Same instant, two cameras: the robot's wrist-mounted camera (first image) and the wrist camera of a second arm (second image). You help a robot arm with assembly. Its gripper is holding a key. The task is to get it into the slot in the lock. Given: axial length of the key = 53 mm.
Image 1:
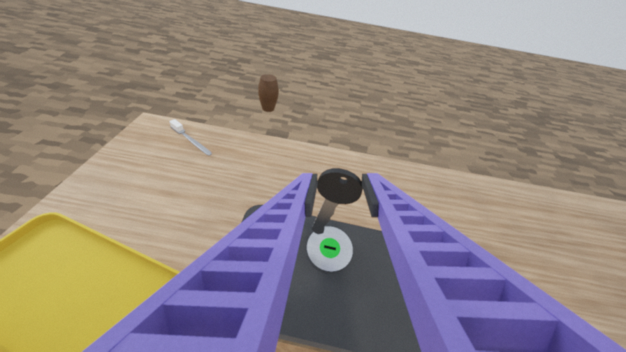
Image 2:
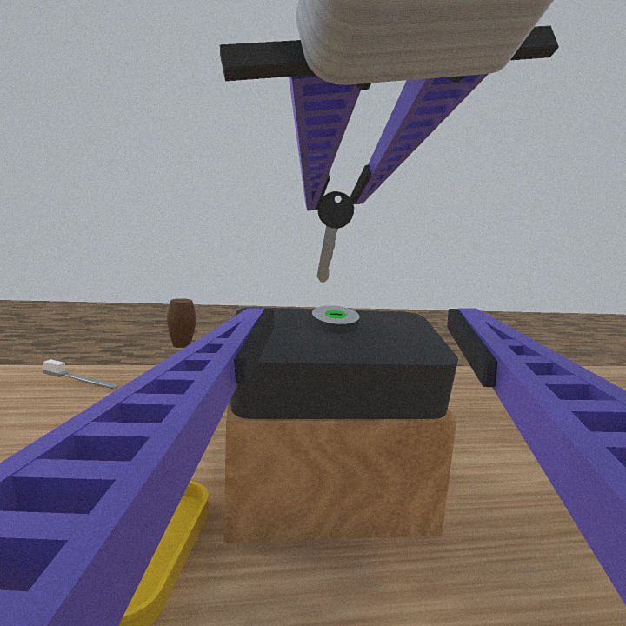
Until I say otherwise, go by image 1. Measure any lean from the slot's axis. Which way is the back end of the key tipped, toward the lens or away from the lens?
Away from the lens
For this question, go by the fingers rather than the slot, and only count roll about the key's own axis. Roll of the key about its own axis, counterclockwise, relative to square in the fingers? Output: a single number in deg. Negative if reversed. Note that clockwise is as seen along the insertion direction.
-12
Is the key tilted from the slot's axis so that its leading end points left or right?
left
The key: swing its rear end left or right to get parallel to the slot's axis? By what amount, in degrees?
left, 6 degrees
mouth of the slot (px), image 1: (329, 247)
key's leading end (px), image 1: (316, 232)
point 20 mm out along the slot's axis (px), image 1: (334, 235)
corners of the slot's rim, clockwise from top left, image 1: (324, 244), (336, 247), (335, 250), (323, 247)
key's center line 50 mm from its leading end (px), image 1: (344, 177)
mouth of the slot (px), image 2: (335, 314)
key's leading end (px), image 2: (322, 282)
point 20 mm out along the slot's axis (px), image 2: (338, 283)
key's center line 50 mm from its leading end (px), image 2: (338, 197)
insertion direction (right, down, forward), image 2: [-0.08, 0.92, 0.38]
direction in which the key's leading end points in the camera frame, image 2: [-0.18, 0.95, 0.24]
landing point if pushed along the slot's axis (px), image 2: (319, 314)
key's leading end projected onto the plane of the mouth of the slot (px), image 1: (313, 245)
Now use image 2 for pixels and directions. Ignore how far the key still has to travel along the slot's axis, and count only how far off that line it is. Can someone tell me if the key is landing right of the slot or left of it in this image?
It's landing left of it.
